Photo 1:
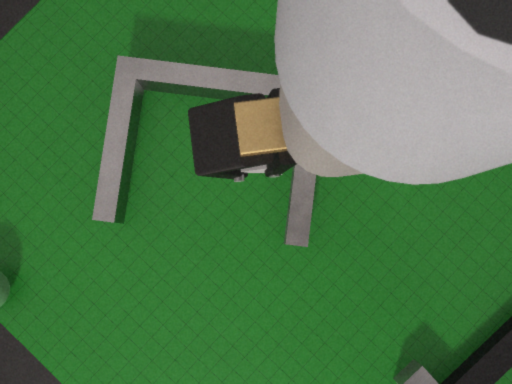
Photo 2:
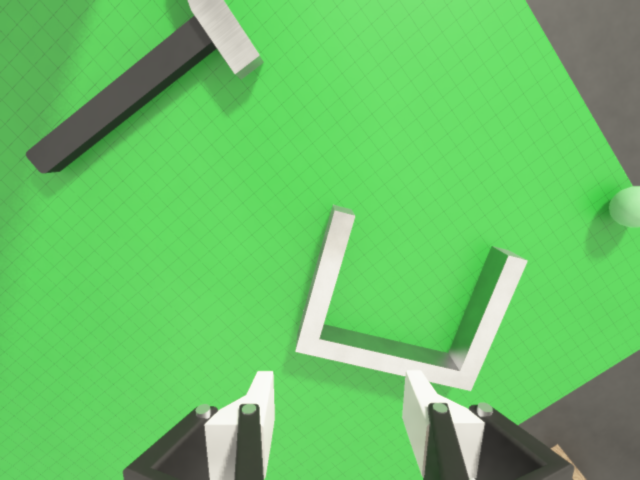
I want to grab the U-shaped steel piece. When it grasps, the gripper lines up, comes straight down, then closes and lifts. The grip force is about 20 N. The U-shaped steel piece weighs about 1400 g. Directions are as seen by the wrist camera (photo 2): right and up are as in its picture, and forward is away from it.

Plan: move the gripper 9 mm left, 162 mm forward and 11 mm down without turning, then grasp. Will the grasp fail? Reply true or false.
true

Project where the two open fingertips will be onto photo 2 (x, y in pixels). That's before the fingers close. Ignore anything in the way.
(287, 325) and (348, 325)

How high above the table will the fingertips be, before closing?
22 mm

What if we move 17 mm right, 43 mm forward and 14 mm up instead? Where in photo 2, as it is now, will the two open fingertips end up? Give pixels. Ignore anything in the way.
(316, 333) and (416, 333)

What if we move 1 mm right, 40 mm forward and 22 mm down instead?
(286, 402) and (388, 402)

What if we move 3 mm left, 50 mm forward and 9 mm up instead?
(280, 338) and (376, 338)

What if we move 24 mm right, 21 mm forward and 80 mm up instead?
(330, 204) and (443, 204)

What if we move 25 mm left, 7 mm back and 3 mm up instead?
(206, 394) and (342, 394)

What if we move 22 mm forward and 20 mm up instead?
(280, 332) and (392, 332)

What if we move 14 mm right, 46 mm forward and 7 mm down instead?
(311, 370) and (409, 370)

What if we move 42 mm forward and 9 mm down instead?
(284, 376) and (385, 376)
